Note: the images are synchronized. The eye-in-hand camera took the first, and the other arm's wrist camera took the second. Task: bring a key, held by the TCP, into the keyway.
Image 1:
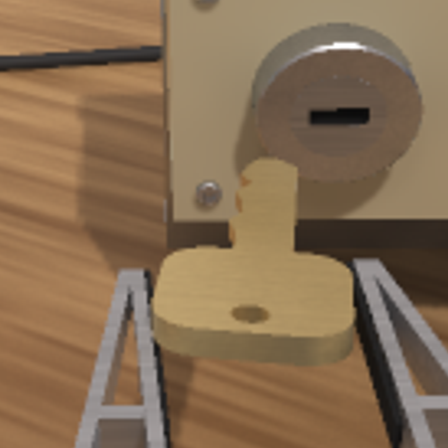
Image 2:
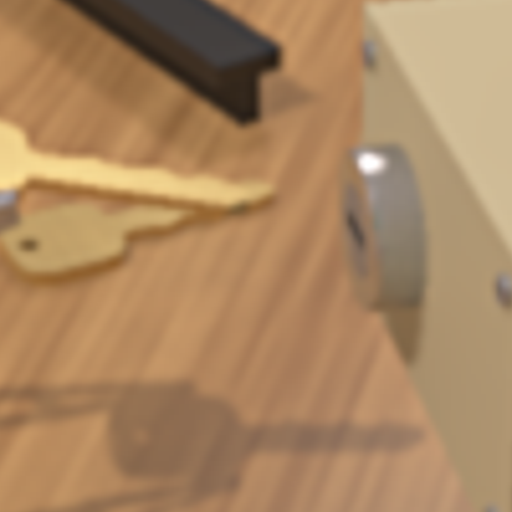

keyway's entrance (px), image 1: (338, 116)
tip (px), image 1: (268, 166)
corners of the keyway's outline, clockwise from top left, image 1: (308, 109), (369, 107), (368, 124), (308, 125)
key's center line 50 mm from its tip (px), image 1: (249, 333)
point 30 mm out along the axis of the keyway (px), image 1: (372, 238)
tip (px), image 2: (247, 200)
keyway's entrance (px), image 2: (356, 231)
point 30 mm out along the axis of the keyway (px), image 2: (148, 256)
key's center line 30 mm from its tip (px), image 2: (42, 170)
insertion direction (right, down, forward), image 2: [0.98, -0.11, 0.15]
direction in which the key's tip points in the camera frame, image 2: [0.98, 0.14, 0.14]
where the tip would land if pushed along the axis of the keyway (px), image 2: (337, 189)
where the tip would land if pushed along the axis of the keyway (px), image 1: (259, 116)
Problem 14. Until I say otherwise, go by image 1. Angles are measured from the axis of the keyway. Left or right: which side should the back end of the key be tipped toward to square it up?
Right
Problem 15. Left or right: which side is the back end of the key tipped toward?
Left
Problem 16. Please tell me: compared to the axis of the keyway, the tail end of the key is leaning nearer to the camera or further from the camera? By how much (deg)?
nearer, 14°
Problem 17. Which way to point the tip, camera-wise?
Toward the camera.
